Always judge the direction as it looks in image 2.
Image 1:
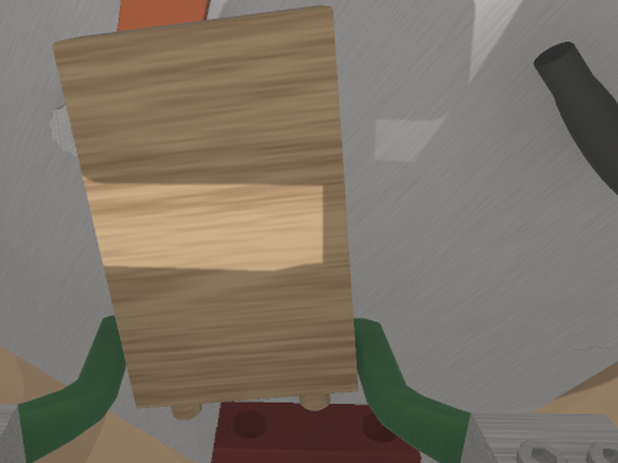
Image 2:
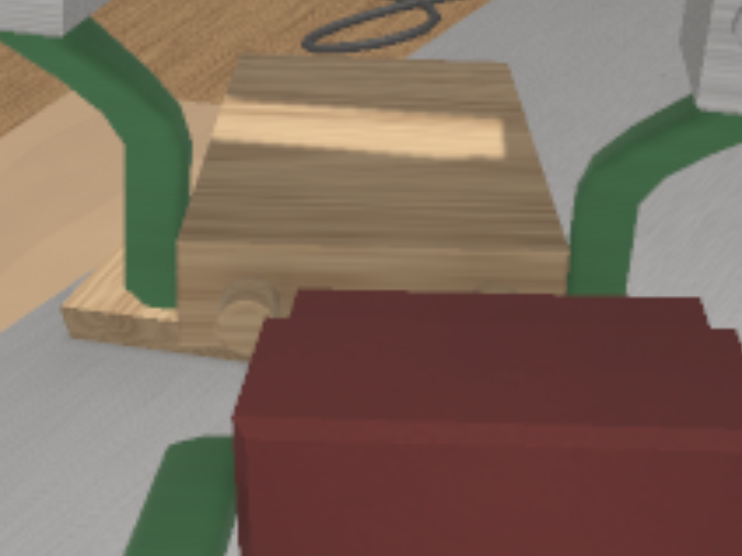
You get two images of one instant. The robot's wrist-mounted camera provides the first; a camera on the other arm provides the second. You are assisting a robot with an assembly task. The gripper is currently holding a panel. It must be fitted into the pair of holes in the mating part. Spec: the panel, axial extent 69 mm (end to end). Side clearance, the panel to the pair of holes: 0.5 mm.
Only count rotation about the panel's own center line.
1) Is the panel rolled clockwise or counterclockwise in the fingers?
Counterclockwise
